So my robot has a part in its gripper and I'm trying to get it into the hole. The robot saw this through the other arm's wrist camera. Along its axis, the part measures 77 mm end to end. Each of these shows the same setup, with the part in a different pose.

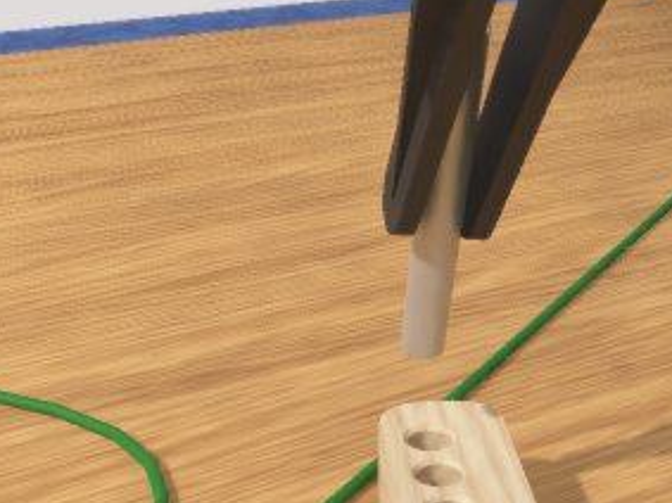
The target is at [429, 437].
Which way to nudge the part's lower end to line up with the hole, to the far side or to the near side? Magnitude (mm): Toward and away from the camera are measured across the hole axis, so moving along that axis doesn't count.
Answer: 1.4 mm to the near side
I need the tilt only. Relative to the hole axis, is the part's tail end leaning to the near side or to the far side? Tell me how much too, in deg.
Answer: 11° to the near side
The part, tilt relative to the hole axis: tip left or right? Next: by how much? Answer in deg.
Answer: 5° left
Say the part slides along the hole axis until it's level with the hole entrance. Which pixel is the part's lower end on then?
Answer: [420, 434]

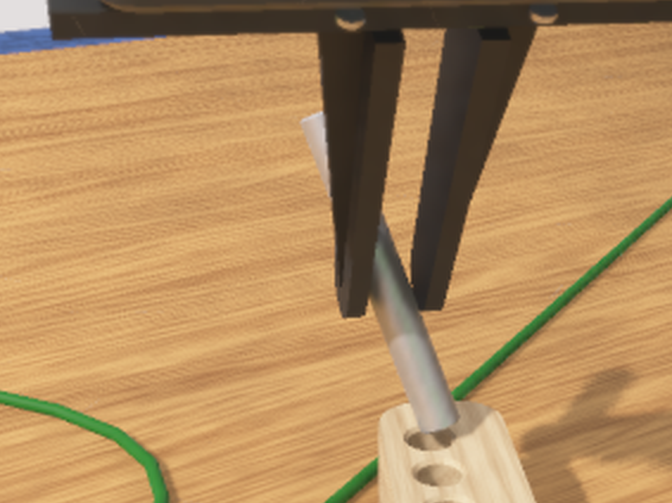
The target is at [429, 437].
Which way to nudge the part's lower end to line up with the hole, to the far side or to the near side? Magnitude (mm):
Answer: 2.0 mm to the near side
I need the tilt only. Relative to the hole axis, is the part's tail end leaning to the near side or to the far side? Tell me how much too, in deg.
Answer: 15° to the far side
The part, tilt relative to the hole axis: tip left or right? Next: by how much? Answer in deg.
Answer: 22° right
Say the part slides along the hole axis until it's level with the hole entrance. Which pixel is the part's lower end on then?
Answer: [441, 433]

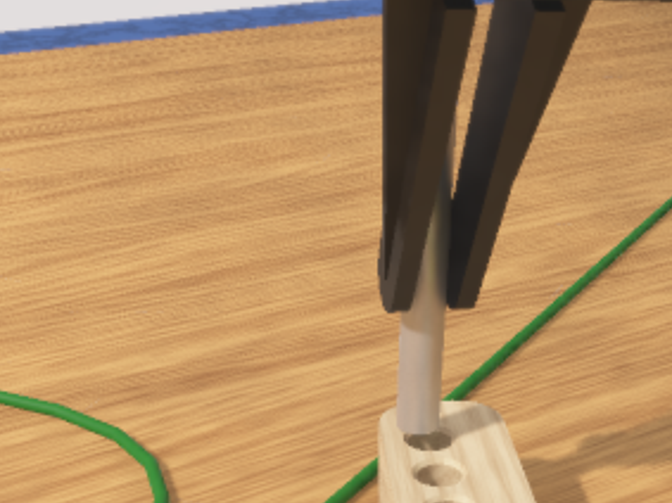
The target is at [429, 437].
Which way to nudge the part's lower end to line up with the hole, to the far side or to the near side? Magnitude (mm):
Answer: 0.8 mm to the far side
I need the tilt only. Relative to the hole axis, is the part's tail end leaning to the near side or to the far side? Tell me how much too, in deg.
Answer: 3° to the far side
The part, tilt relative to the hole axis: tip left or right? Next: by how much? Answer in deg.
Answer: 2° left
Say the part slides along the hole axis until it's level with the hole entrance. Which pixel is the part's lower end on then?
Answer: [417, 438]

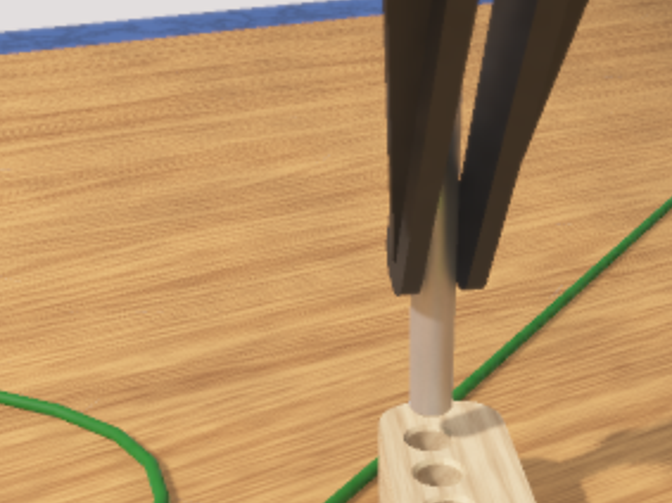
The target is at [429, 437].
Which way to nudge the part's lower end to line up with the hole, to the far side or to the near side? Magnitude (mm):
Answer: 0.0 mm
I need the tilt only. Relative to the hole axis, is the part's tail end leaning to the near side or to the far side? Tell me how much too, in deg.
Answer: 0°
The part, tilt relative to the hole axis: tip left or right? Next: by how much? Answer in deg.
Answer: 0°
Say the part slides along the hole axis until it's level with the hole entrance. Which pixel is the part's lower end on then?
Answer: [429, 437]

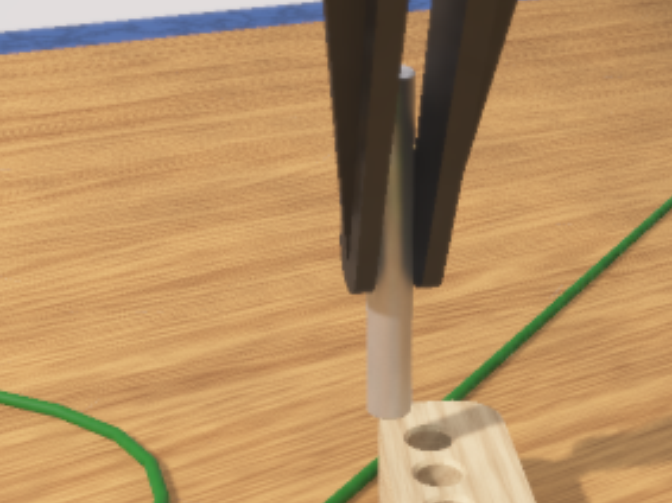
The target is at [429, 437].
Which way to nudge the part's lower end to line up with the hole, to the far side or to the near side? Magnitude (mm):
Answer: 5.7 mm to the far side
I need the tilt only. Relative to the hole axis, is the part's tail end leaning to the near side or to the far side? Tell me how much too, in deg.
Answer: 0°
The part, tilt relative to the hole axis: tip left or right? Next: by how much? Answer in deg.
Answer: 0°
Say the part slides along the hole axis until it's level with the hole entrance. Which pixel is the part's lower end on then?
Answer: [389, 449]

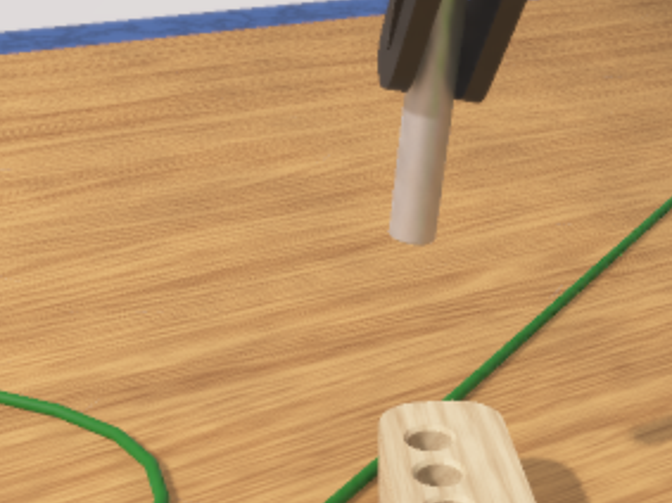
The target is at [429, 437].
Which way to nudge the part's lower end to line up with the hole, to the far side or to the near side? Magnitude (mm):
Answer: 1.5 mm to the far side
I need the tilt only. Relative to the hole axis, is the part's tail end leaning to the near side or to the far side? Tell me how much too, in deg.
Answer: 2° to the far side
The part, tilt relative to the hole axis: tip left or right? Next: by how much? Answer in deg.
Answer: 6° left
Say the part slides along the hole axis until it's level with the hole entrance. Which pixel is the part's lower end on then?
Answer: [409, 440]

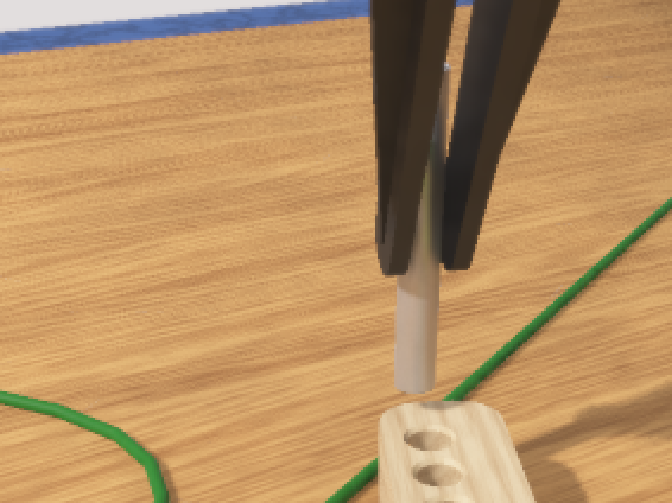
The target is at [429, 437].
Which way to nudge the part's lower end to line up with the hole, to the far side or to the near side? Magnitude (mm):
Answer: 14.0 mm to the near side
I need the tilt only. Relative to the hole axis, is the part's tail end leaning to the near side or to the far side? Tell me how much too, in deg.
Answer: 2° to the far side
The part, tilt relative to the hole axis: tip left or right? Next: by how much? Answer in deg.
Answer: 1° left
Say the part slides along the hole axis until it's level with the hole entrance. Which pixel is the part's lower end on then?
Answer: [413, 409]

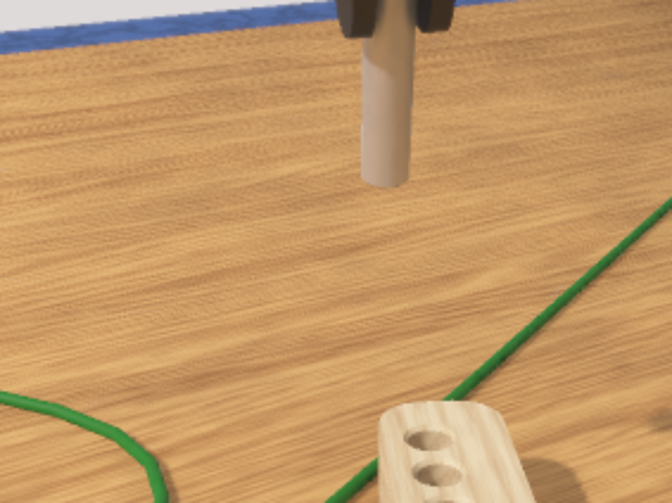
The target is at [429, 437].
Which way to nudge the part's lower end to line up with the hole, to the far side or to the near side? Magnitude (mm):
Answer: 2.6 mm to the far side
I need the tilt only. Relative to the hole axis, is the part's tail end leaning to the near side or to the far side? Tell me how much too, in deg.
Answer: 10° to the near side
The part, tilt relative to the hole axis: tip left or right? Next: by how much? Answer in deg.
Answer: 2° left
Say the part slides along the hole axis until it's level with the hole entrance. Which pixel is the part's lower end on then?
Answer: [384, 442]
